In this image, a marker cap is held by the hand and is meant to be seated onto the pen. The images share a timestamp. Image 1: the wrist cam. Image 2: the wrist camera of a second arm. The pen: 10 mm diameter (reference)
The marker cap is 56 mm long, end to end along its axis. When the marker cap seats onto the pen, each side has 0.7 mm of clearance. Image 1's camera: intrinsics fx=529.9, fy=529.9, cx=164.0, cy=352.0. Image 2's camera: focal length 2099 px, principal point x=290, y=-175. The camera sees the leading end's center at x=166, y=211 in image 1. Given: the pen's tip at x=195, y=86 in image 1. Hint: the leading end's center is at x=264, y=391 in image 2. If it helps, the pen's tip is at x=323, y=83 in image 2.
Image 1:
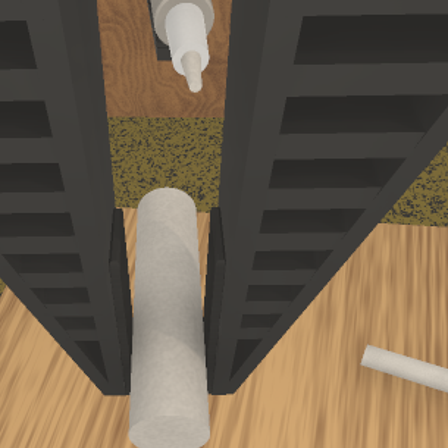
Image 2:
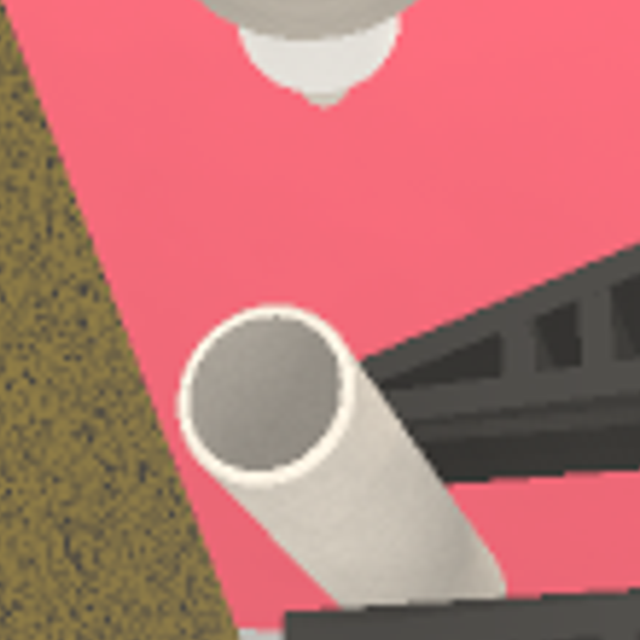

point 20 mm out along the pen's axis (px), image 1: x=206, y=150
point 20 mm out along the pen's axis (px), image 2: x=333, y=197
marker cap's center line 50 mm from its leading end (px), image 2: x=422, y=584
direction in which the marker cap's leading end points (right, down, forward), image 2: [-0.27, -0.56, -0.79]
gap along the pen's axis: 31.5 mm
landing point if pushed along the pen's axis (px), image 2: x=233, y=248
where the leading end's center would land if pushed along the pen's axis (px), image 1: x=153, y=108

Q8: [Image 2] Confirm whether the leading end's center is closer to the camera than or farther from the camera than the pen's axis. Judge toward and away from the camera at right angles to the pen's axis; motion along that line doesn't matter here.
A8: closer

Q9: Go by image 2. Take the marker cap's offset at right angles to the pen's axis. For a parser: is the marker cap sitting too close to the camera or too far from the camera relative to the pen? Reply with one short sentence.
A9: It is too close to the camera.

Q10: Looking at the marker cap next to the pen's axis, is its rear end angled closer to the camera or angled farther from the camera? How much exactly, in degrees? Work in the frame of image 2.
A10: closer, 7 degrees

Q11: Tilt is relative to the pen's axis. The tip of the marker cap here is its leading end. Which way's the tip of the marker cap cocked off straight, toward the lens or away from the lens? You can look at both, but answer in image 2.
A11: Away

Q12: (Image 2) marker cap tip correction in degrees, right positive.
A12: 12

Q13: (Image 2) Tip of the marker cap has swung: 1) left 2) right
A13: 1

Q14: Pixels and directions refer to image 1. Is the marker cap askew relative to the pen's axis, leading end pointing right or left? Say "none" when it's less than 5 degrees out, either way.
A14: none

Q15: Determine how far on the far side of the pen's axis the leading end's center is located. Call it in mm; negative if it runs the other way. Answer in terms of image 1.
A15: 3.9

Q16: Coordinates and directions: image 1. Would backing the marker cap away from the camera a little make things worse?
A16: Yes
